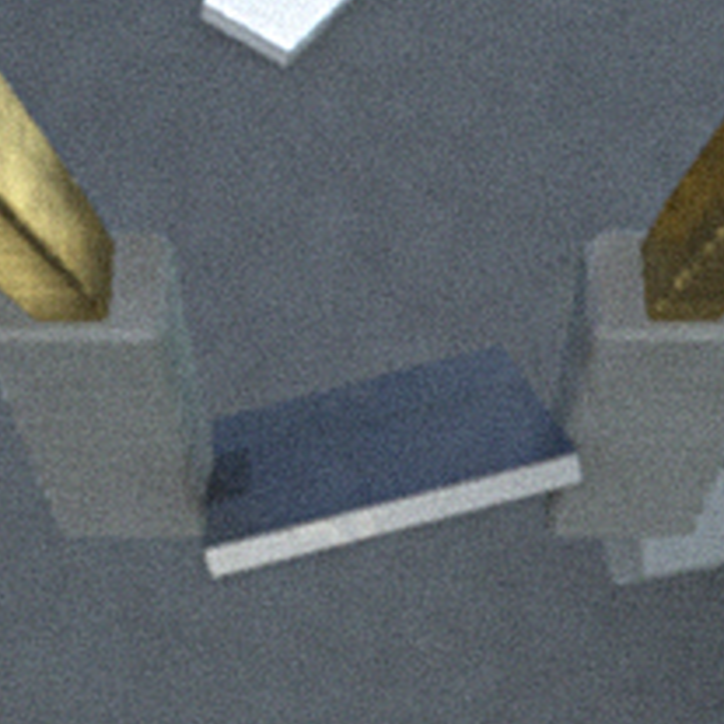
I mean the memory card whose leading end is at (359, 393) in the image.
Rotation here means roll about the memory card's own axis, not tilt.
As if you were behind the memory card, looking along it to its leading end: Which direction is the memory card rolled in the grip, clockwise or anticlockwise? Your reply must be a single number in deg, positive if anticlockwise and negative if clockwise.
+14
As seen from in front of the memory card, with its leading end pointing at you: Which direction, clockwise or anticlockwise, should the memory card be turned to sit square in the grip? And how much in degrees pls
anticlockwise, 14 deg
